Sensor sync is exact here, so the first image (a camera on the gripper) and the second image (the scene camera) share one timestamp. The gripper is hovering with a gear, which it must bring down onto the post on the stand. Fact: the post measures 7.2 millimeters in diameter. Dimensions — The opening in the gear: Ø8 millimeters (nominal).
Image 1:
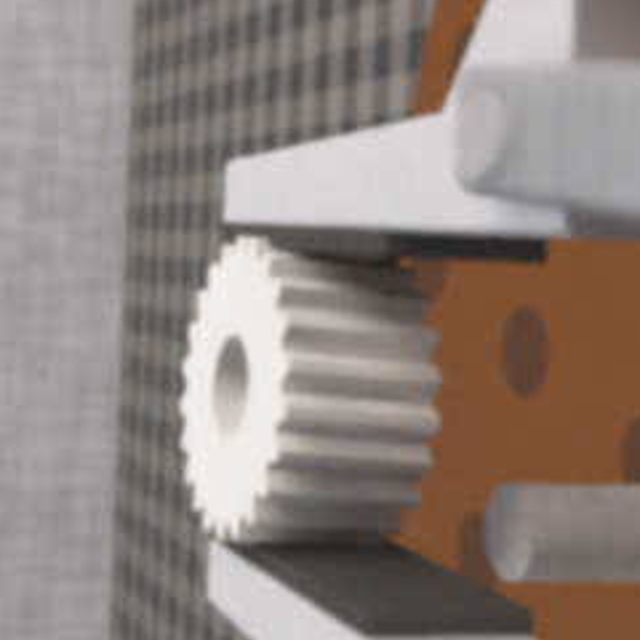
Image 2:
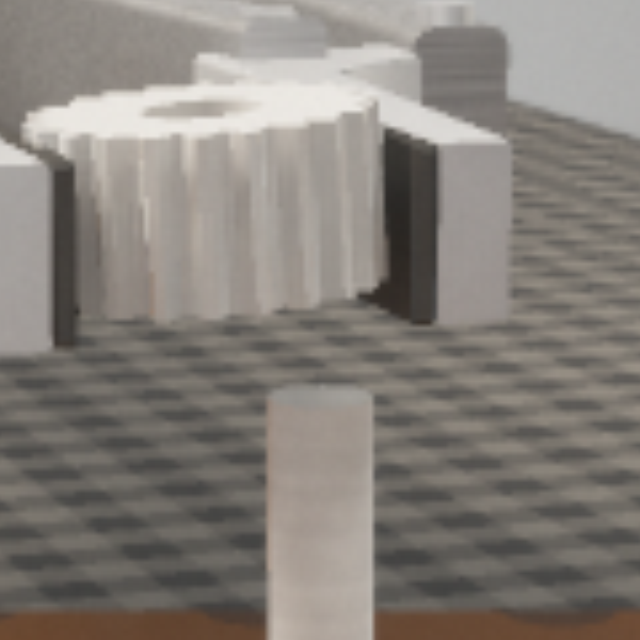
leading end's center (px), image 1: (370, 399)
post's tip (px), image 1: (508, 532)
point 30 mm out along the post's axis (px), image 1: (124, 531)
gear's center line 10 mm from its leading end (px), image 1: (249, 388)
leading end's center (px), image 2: (213, 283)
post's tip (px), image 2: (320, 396)
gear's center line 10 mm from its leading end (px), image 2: (203, 132)
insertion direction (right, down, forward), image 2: [0.00, 0.98, 0.19]
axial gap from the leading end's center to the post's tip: 9 mm
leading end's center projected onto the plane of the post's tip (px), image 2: (213, 422)
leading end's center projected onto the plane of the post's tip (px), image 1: (480, 401)
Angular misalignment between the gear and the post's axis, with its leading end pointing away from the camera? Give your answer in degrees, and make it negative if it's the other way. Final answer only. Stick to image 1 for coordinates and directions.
1
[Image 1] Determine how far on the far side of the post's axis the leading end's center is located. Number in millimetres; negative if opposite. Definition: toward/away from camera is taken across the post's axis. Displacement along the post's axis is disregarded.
4
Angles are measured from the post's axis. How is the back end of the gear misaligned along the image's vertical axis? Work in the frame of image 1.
Tilted up
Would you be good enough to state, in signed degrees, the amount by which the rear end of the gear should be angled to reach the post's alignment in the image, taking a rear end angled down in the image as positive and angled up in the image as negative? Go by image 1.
+4°
